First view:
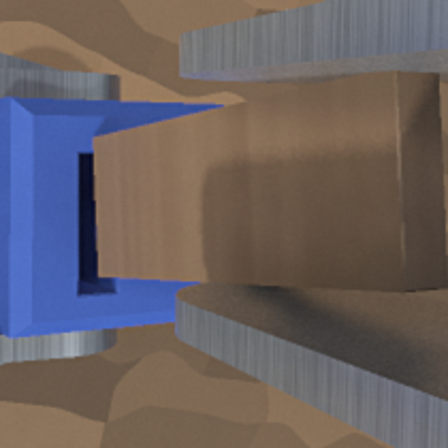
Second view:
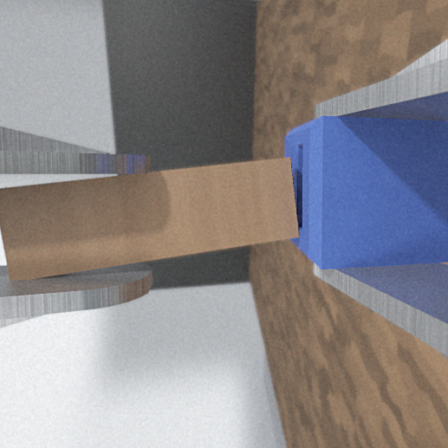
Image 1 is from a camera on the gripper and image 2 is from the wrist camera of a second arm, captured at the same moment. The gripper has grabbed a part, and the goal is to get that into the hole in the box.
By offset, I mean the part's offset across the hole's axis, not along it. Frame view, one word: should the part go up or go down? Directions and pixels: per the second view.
up
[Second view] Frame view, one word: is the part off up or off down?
down
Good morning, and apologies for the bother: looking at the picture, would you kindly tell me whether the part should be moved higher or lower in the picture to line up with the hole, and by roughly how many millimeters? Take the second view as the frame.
Higher, by 2 mm
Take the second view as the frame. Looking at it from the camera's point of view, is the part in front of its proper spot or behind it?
behind
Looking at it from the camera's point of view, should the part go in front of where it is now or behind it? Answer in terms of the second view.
front
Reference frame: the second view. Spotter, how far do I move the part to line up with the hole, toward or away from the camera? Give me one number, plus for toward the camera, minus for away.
+2 mm
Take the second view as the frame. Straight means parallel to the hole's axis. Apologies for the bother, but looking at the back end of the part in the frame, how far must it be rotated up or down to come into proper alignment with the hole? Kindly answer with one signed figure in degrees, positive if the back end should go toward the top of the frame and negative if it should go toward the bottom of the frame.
+7°
